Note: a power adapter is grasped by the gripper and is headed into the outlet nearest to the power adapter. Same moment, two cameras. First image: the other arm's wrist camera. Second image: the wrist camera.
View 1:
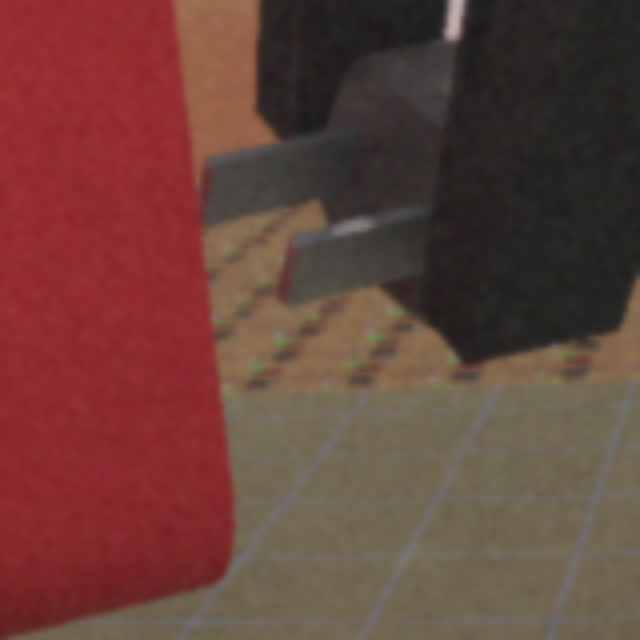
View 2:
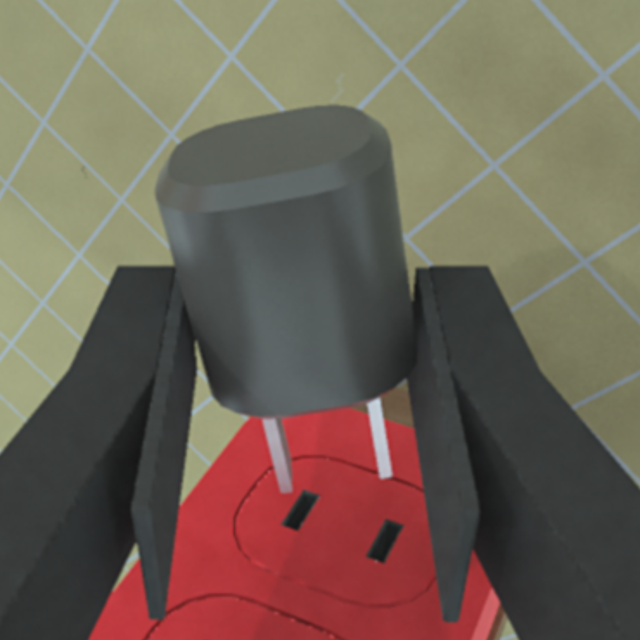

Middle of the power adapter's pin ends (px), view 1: (241, 232)
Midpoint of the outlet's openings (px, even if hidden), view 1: (113, 279)
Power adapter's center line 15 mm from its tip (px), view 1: (381, 199)
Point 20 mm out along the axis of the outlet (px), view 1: (334, 237)
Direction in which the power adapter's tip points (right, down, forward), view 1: [-0.81, 0.23, -0.54]
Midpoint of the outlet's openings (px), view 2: (342, 525)
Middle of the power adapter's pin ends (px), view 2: (335, 471)
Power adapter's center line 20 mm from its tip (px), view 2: (308, 342)
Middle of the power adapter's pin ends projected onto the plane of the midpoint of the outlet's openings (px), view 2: (332, 532)
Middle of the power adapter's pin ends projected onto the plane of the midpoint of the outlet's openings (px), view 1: (108, 257)
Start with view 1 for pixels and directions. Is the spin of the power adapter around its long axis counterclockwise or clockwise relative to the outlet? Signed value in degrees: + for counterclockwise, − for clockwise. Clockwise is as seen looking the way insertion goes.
28
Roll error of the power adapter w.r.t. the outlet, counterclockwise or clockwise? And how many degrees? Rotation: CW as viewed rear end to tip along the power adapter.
28° counterclockwise
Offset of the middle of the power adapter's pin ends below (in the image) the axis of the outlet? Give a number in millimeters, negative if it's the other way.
-2
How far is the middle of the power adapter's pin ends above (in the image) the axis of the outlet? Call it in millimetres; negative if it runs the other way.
2
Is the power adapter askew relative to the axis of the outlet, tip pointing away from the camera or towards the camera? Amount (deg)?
11° towards
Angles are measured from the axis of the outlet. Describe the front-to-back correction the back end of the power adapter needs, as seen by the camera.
Leaning toward the camera
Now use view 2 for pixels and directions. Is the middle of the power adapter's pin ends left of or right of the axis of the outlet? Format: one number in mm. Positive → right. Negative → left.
-1
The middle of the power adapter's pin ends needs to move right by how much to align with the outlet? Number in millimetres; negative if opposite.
1
